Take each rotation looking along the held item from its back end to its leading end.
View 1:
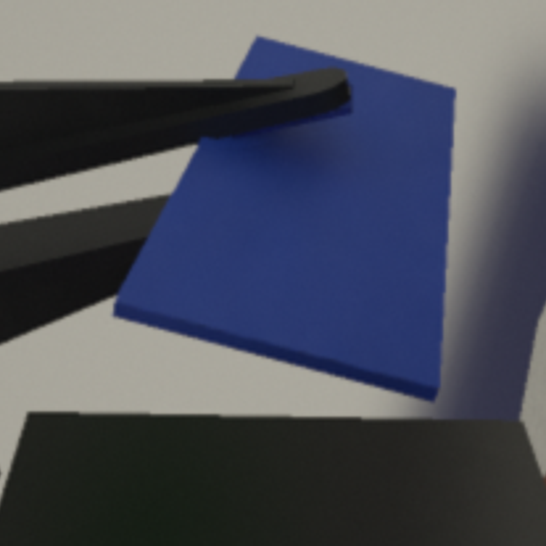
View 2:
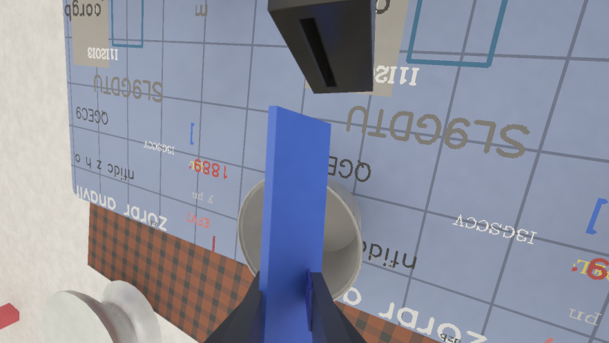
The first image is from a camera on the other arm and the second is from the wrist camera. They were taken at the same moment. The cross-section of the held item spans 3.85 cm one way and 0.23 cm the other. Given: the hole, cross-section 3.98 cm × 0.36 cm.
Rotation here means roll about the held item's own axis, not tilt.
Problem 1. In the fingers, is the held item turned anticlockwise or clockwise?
Anticlockwise
